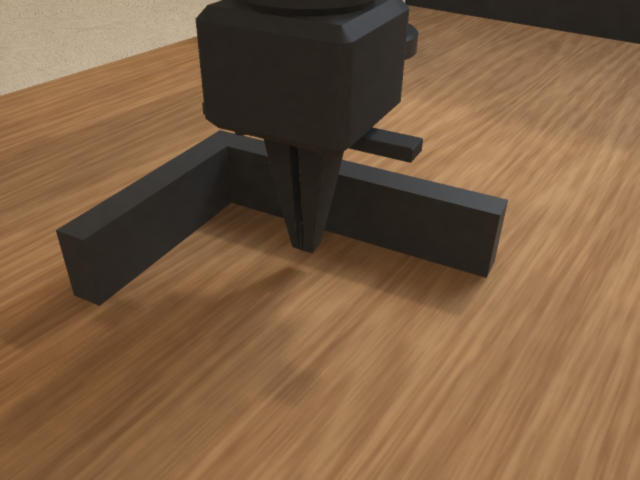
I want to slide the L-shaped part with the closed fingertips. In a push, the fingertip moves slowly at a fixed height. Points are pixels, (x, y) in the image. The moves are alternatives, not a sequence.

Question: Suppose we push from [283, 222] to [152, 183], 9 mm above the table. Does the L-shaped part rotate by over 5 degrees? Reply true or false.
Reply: false

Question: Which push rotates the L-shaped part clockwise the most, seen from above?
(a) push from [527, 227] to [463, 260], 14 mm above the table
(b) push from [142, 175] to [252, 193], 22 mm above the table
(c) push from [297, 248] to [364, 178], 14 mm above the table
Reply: (a)

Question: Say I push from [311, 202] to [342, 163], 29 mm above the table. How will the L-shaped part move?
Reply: It slides, and turns counterclockwise by about 10° (seen from above).
